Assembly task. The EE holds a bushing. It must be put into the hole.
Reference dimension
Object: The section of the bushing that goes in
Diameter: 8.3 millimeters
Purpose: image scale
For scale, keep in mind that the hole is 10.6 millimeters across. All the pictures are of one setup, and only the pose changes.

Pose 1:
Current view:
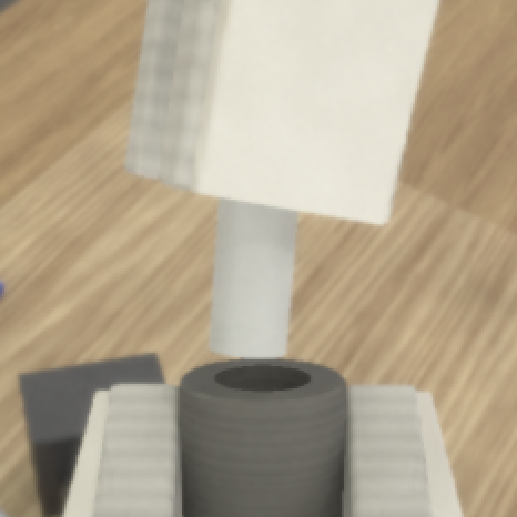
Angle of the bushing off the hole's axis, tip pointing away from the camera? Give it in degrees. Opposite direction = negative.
-3

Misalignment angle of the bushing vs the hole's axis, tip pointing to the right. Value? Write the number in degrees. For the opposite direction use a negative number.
-4
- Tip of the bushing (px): [247, 350]
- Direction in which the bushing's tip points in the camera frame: [-0.07, 0.96, 0.27]

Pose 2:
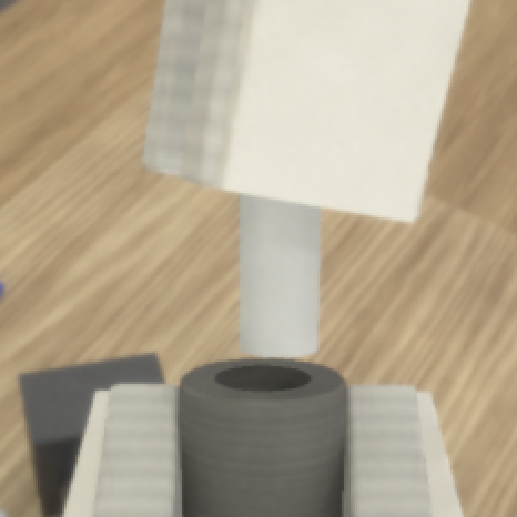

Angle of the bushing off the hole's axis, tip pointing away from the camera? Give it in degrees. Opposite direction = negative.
0

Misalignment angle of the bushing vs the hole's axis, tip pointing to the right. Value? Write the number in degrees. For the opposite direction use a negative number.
0
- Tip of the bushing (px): [279, 348]
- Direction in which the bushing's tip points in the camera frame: [0.00, 0.95, 0.31]

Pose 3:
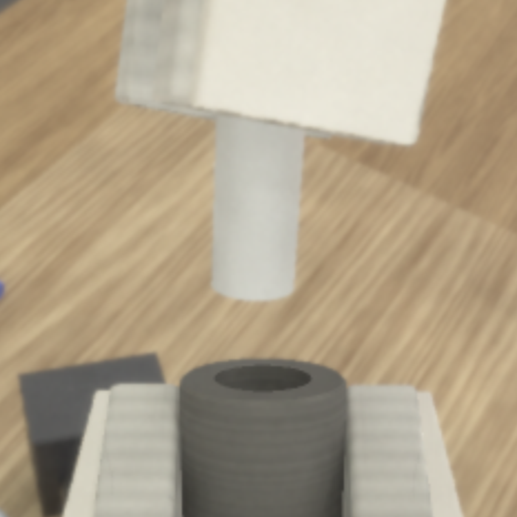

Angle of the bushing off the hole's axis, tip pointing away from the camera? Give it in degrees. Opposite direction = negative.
+10

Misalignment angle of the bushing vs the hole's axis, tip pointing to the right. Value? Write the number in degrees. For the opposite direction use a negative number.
-3
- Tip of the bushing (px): [252, 286]
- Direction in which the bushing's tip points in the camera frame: [-0.04, 0.88, 0.47]

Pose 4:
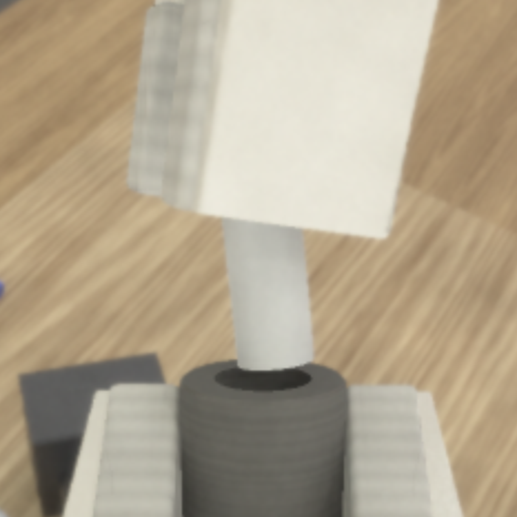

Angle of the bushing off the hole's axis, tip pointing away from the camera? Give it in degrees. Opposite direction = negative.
-2

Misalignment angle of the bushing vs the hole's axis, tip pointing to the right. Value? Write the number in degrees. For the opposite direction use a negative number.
+6
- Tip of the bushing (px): [275, 361]
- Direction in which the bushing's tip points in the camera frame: [0.11, 0.96, 0.27]

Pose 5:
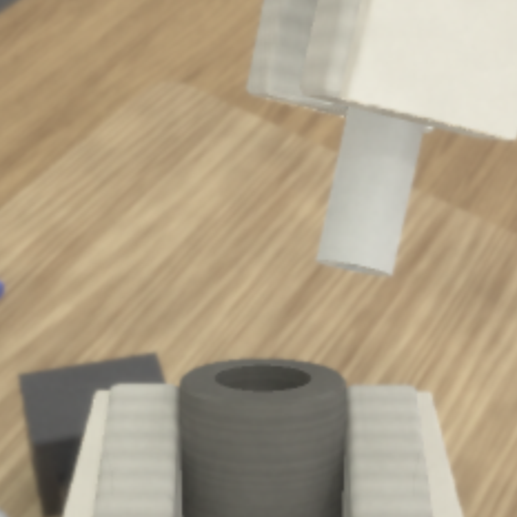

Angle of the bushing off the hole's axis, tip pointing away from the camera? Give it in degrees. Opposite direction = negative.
-14

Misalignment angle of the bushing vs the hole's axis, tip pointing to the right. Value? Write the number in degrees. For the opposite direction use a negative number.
-11
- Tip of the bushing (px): [353, 268]
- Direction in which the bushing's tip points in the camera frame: [-0.20, 0.98, 0.08]

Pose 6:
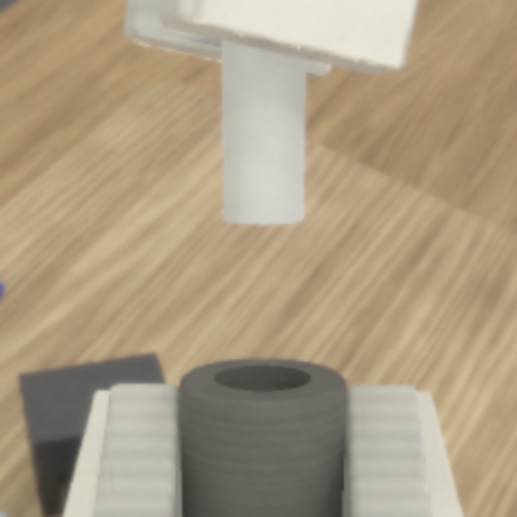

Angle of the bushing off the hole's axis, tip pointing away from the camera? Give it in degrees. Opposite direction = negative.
0

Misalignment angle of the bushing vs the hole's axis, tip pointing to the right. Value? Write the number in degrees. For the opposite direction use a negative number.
0
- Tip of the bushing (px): [263, 220]
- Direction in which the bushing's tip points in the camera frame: [0.00, 0.95, 0.31]

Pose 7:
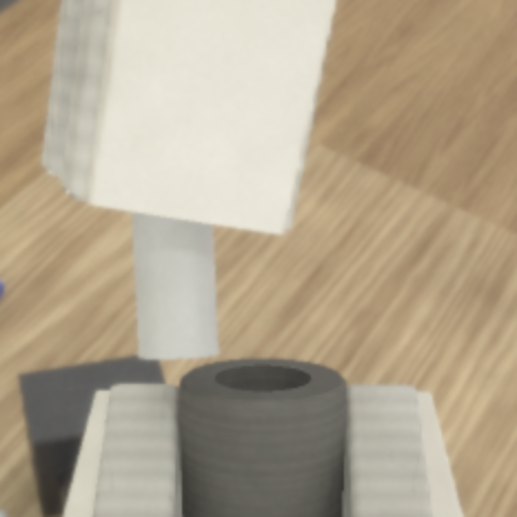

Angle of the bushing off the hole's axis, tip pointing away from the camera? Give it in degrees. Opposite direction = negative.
-10

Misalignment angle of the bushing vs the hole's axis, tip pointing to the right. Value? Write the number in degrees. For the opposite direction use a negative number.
+2
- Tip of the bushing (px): [178, 356]
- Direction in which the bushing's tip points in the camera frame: [0.04, 0.99, 0.14]

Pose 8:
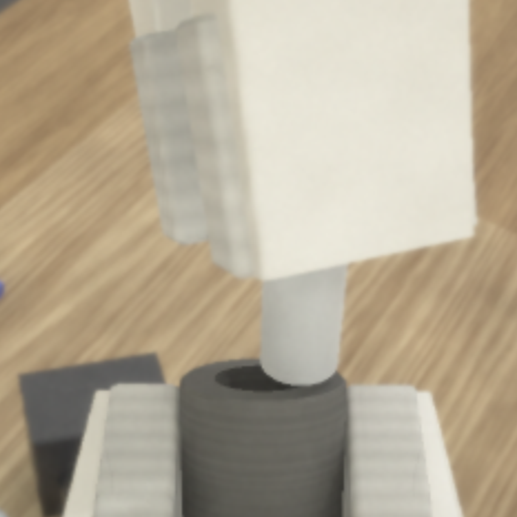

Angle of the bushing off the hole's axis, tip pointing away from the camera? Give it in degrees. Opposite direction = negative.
+24

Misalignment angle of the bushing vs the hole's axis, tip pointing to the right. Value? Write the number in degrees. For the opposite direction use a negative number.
-2
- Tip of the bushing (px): [298, 360]
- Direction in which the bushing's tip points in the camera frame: [-0.02, 0.74, 0.67]
